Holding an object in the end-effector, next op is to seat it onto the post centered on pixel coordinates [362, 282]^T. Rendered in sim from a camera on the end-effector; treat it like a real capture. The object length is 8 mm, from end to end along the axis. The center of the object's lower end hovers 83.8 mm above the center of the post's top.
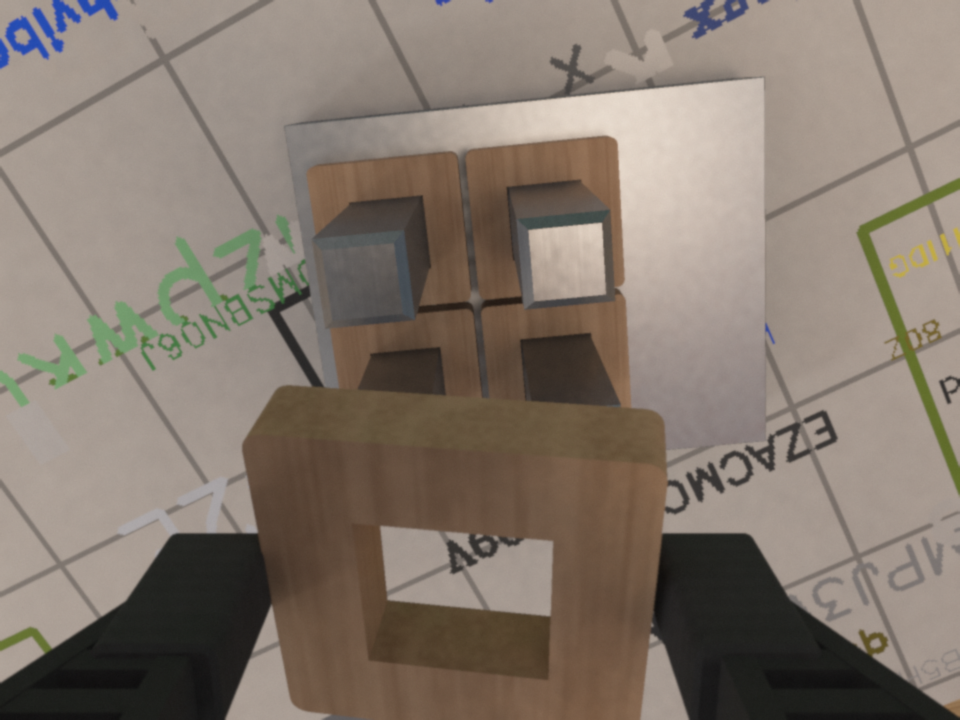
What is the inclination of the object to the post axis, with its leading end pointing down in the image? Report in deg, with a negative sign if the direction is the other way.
-13.9

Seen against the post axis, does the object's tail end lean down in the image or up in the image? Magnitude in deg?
down, 13.9°

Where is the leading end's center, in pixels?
(468,544)

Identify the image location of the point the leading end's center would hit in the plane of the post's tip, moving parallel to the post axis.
(473,331)

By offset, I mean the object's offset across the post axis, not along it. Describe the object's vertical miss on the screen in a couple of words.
Too far down

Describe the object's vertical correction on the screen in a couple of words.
Move it up

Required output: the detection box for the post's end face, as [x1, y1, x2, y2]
[321, 243, 402, 320]

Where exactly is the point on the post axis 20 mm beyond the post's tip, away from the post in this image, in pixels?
(347,307)

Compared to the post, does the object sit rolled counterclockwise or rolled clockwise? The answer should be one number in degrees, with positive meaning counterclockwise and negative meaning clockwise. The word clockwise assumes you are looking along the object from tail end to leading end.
-5.6

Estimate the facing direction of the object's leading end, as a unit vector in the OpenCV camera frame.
[0.15, -0.51, 0.85]

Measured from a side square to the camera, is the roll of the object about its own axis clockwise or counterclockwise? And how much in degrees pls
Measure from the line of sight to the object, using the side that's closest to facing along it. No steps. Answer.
counterclockwise, 11.1°

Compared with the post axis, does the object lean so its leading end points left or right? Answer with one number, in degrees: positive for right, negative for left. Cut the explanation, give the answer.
8.4

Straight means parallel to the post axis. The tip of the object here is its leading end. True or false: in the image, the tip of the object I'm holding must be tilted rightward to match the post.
False

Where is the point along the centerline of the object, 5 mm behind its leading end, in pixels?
(460,579)

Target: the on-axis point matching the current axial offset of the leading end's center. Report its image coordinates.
(257,459)

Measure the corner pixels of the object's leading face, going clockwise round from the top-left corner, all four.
(271,382), (666,408), (636,684), (315,649)
